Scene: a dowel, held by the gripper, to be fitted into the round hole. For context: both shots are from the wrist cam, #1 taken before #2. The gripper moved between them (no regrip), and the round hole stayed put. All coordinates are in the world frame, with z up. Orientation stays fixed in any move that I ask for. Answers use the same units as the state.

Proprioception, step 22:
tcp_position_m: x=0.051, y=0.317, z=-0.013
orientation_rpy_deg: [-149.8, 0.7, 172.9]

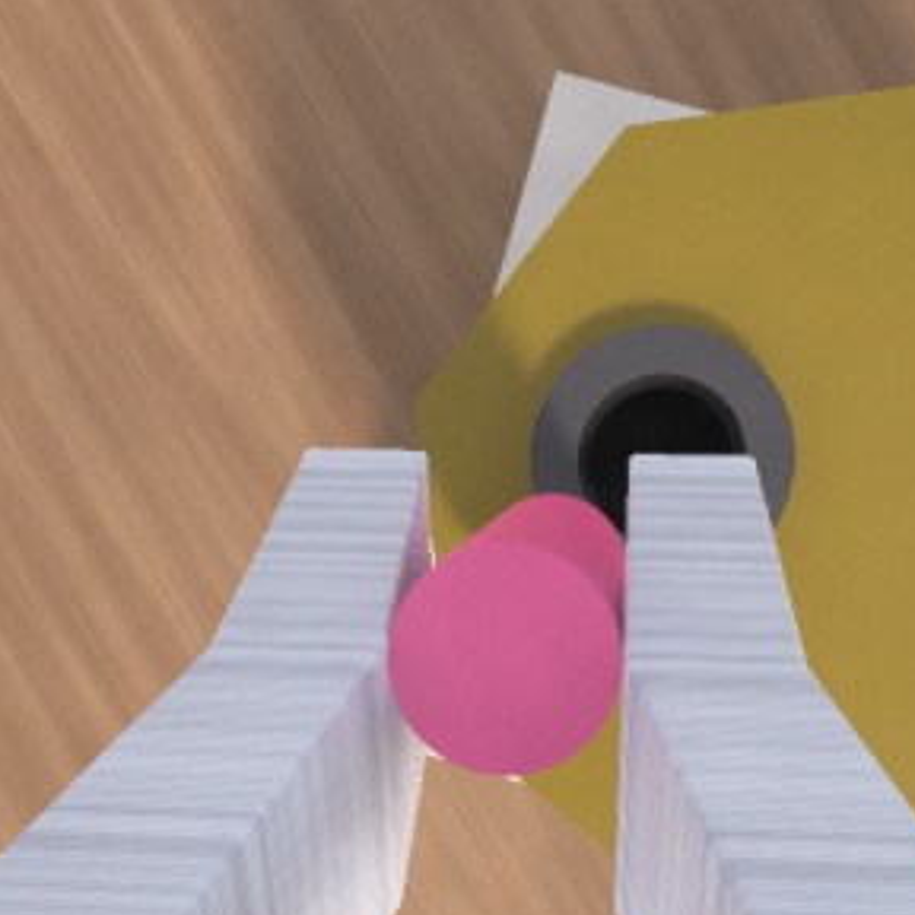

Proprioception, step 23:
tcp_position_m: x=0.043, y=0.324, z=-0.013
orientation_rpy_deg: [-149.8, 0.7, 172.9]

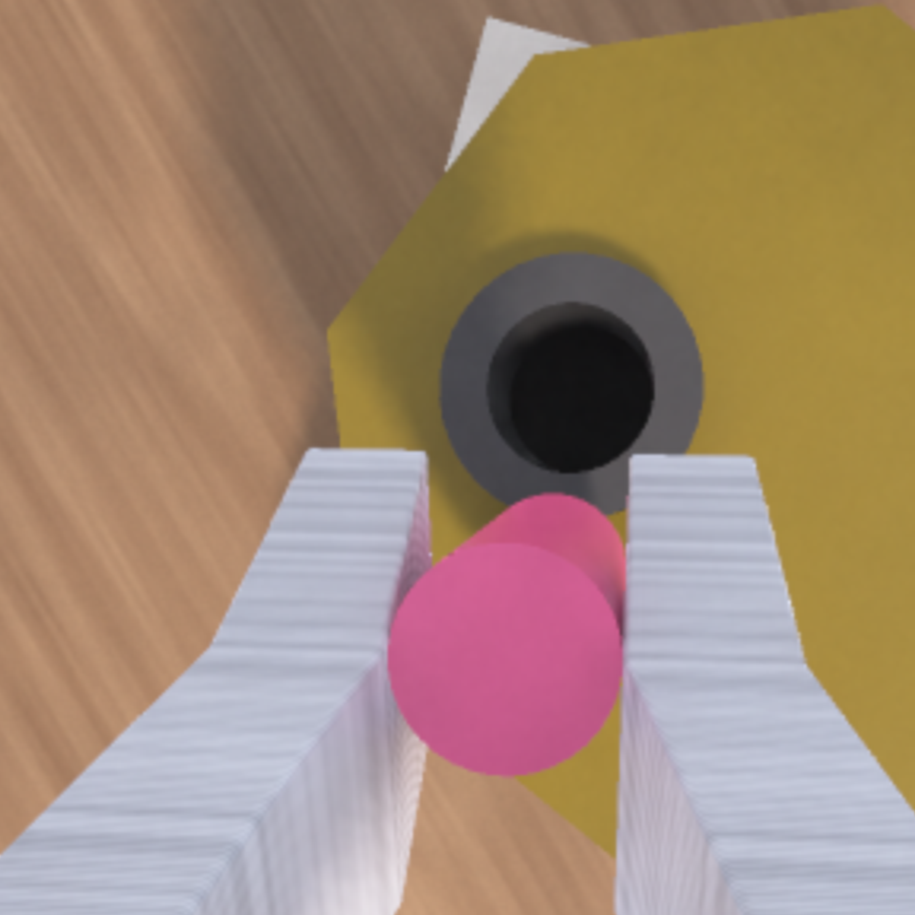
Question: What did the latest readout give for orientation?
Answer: [-149.8, 0.7, 172.9]
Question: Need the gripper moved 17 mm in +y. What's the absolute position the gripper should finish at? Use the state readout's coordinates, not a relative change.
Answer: x=0.043, y=0.341, z=-0.013
